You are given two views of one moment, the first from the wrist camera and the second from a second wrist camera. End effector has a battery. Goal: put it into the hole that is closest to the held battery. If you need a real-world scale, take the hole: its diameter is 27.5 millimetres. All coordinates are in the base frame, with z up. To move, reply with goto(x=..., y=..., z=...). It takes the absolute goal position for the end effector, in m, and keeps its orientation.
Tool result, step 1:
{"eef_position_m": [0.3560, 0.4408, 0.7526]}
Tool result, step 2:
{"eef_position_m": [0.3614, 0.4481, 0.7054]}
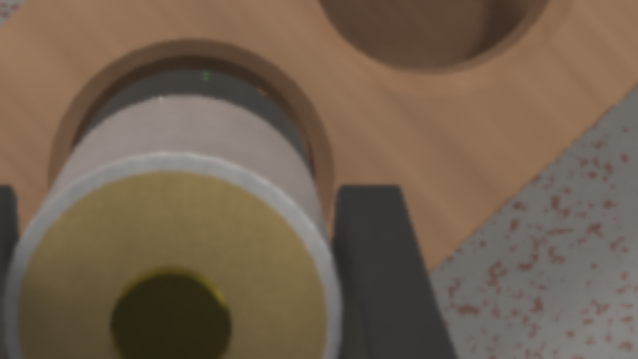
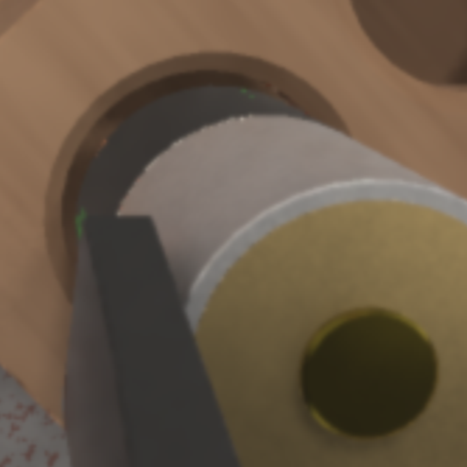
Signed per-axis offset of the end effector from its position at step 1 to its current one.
[0.0054, 0.0073, -0.0472]

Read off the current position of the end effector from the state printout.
[0.3614, 0.4481, 0.7054]
